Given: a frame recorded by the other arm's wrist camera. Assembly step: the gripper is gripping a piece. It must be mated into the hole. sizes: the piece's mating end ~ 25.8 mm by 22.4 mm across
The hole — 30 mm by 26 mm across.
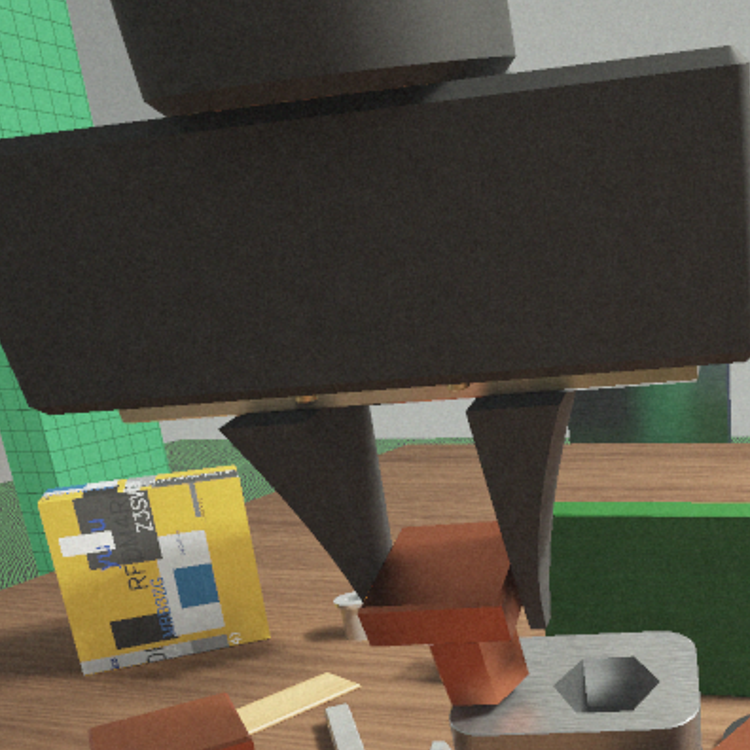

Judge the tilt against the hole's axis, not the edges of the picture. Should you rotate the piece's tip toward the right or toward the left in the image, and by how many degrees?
Toward the left, 5.8°

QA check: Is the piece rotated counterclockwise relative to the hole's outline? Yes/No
No

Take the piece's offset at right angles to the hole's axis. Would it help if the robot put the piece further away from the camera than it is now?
No

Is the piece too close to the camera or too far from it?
Too far

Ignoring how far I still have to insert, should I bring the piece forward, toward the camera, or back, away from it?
I should bring it forward.

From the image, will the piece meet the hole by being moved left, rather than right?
No

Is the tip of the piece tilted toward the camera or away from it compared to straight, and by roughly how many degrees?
Away from the camera, 7.4°
